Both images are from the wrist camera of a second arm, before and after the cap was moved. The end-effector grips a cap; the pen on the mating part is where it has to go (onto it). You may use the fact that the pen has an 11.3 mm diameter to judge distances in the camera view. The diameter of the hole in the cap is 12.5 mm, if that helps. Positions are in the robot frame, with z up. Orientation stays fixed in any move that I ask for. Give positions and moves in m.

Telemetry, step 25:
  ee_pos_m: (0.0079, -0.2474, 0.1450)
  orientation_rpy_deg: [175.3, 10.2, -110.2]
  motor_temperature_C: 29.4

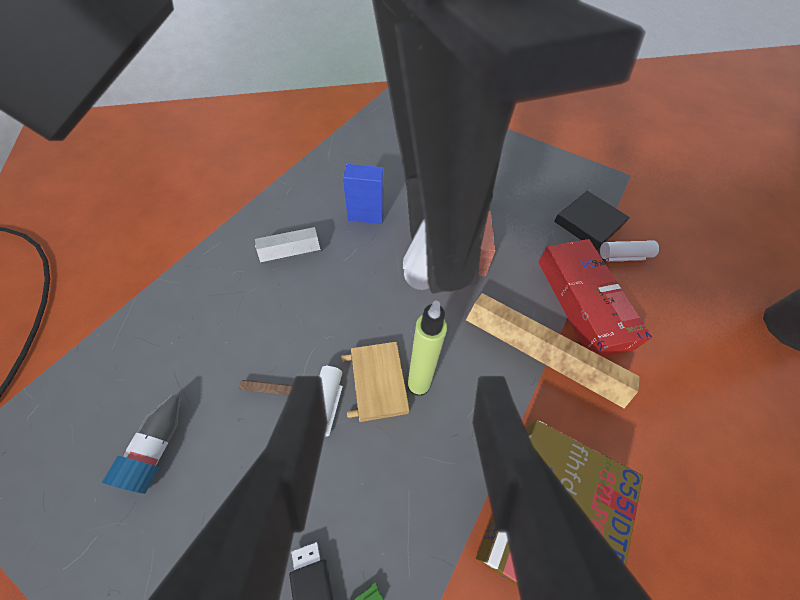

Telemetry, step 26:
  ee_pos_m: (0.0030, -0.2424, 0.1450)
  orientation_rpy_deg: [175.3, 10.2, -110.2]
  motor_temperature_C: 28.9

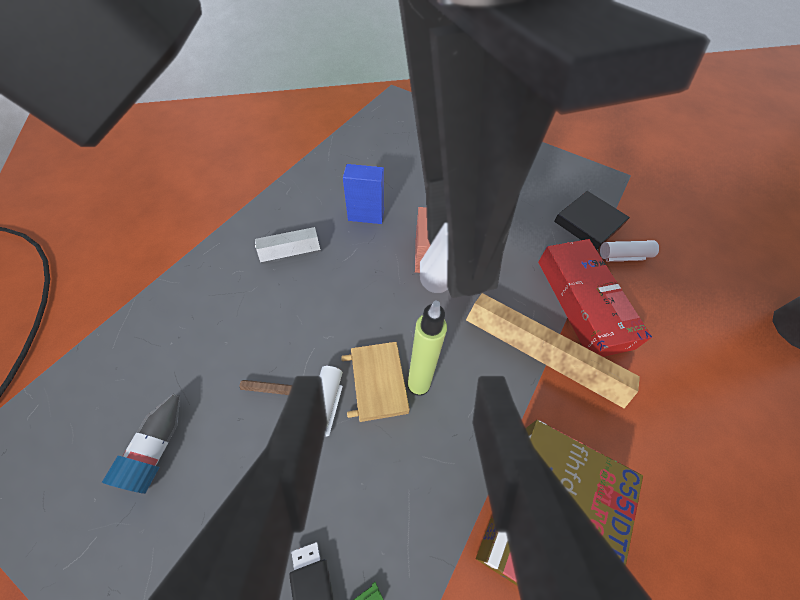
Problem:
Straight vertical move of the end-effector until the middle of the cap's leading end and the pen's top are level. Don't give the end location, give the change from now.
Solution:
(0.0000, 0.0000, -0.0127)
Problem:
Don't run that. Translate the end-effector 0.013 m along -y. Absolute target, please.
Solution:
(0.0030, -0.2554, 0.1450)
